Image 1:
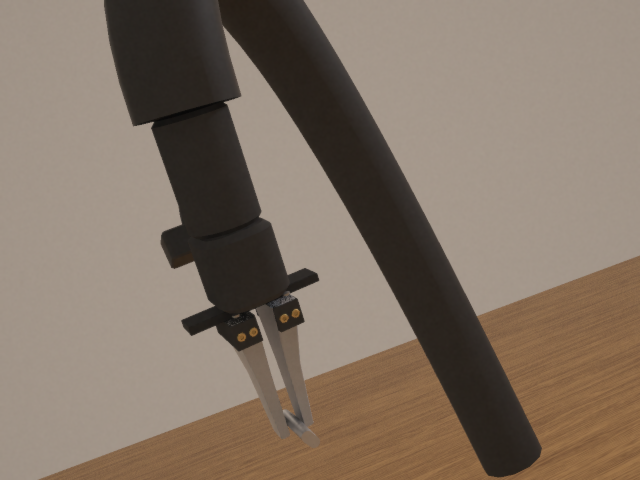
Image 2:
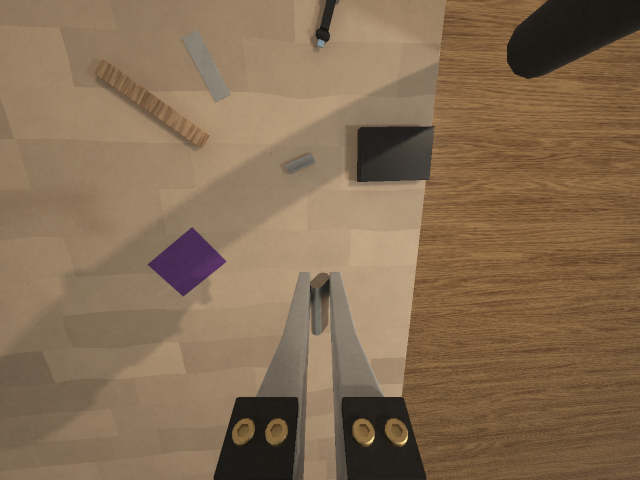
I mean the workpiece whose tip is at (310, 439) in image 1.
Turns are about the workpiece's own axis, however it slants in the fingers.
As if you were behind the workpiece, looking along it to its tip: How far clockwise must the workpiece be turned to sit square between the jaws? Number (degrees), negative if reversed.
-31
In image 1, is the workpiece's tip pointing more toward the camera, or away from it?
toward
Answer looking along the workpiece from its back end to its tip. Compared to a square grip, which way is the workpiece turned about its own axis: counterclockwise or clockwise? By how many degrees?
clockwise, 31°
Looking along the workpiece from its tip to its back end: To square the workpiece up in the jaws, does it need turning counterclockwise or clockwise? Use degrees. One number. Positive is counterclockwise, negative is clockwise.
-31
